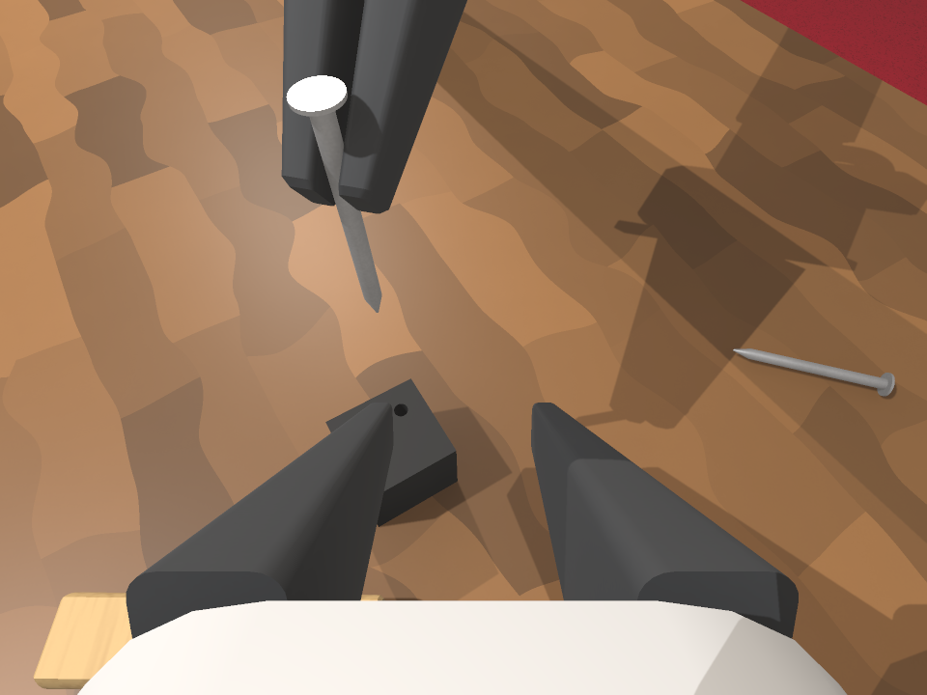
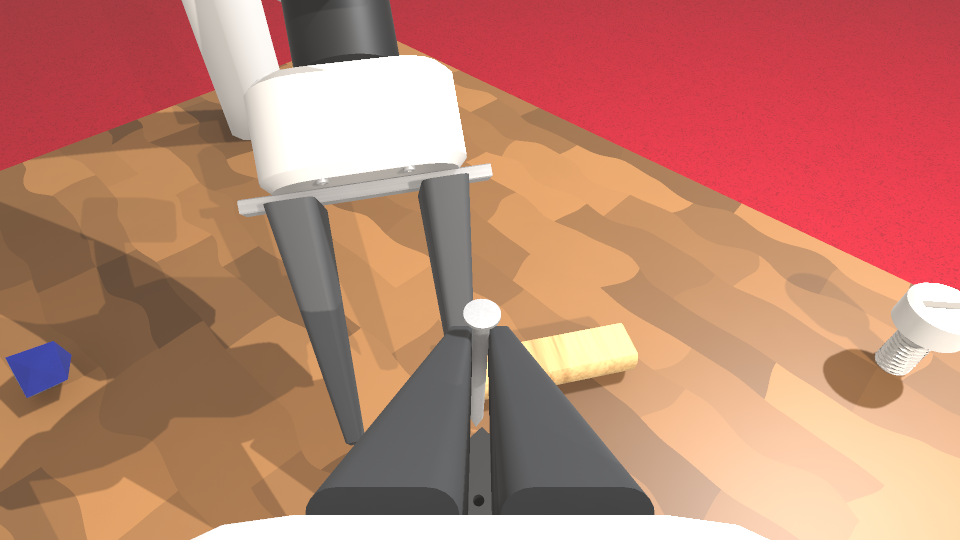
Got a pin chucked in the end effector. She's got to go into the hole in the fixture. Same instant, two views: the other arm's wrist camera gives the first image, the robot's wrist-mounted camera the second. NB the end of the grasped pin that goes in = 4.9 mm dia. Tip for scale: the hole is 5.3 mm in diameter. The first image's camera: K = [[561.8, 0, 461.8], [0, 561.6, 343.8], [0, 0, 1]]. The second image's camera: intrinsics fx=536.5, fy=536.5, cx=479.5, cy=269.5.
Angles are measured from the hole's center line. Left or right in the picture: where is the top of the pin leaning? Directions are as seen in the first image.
Left

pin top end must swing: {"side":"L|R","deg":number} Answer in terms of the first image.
{"side":"R","deg":2}

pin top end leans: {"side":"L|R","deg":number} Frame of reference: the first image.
{"side":"L","deg":2}

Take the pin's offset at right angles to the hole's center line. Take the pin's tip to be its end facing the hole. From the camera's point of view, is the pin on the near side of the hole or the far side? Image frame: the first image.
The near side.

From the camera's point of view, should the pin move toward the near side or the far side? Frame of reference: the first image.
Toward the far side.
